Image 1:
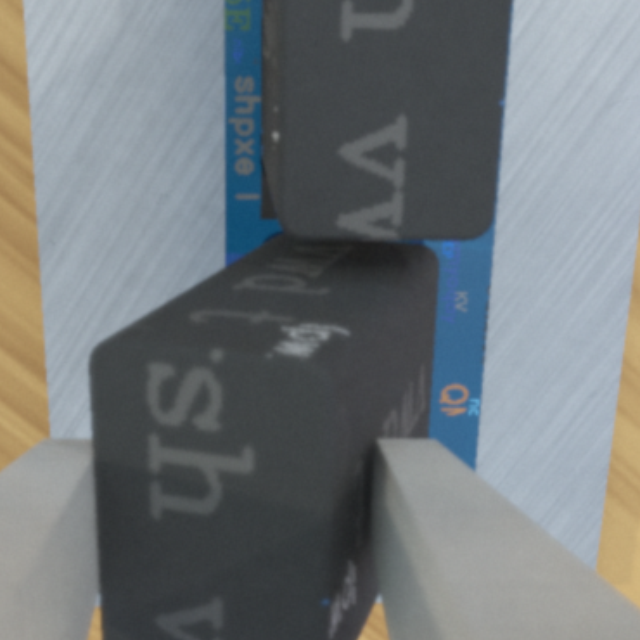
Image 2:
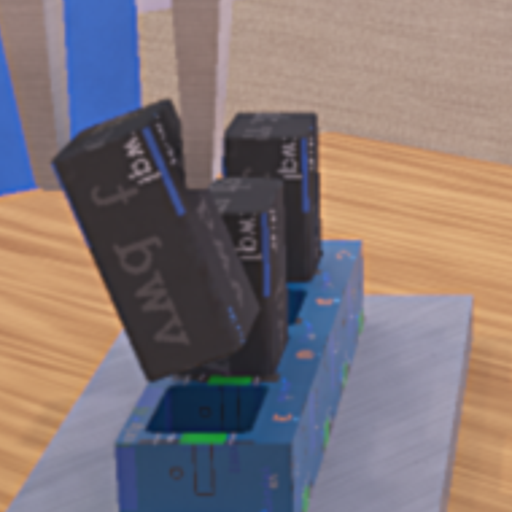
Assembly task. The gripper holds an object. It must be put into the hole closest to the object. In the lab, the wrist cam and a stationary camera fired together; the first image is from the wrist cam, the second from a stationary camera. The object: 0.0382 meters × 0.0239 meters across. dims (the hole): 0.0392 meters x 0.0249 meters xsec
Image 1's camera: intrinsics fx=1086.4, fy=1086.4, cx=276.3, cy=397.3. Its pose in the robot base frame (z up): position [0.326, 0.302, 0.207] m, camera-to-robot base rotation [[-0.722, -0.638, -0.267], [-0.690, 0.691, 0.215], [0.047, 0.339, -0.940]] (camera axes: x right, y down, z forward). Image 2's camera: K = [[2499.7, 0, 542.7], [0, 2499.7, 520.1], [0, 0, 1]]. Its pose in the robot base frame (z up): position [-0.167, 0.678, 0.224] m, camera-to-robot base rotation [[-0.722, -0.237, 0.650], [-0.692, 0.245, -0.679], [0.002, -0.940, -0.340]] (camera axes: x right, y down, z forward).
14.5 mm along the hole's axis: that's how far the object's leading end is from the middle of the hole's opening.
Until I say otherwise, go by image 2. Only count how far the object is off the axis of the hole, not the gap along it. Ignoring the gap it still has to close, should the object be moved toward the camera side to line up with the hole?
Yes
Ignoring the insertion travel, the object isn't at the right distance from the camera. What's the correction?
Bring it closer to the camera.
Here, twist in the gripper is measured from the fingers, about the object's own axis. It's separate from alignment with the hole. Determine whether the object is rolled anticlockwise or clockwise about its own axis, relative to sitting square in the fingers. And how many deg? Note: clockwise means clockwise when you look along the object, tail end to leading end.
0°
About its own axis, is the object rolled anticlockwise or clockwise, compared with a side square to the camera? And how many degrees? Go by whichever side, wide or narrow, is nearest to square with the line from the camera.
14° clockwise
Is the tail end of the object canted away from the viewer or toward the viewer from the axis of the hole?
Away
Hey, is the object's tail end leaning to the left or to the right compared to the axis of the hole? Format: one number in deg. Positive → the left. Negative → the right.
20
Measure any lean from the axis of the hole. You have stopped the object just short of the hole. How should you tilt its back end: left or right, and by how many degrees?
Right, 20°
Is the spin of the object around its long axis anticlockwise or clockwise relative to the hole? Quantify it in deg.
0°
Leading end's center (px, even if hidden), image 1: [348, 372]
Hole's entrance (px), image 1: [340, 358]
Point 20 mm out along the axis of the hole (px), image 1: [355, 403]
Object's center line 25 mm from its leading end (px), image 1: [296, 435]
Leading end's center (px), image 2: [205, 345]
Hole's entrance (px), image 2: [208, 408]
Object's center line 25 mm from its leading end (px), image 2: [163, 247]
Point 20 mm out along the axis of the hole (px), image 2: [204, 325]
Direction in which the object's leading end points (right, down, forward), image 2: [0.35, 0.88, 0.31]
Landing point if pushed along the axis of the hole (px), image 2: [208, 405]
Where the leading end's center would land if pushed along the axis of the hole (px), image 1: [337, 342]
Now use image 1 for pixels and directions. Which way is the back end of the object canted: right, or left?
It's canted left.
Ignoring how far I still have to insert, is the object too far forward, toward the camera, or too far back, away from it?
It's too far forward.
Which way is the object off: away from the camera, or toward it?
toward
